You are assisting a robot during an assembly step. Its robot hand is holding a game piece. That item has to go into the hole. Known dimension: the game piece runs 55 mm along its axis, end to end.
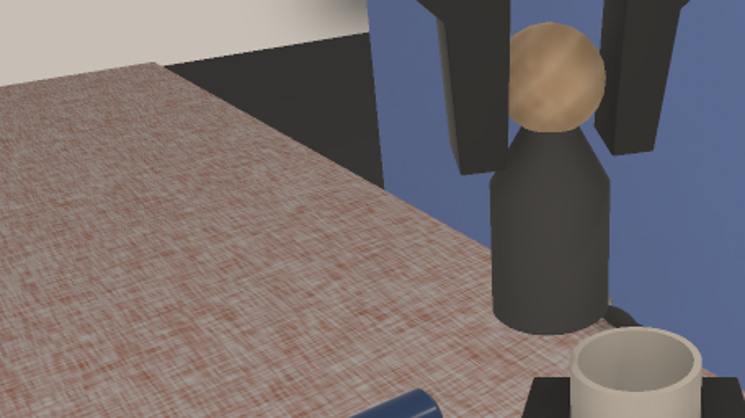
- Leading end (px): [550, 306]
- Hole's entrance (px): [635, 359]
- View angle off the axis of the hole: 59.6°
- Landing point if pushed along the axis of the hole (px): [552, 357]
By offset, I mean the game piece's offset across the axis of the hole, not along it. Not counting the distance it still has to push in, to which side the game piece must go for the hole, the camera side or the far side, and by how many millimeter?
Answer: To the camera side, 1.5 mm.
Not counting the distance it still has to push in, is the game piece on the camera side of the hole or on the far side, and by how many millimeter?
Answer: On the far side, 1.5 mm.
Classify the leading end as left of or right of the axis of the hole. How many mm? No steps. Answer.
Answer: 16.2 mm left
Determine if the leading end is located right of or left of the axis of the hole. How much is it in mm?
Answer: 16.2 mm left
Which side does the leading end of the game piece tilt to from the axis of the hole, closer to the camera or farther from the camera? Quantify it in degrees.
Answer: 1.4° farther
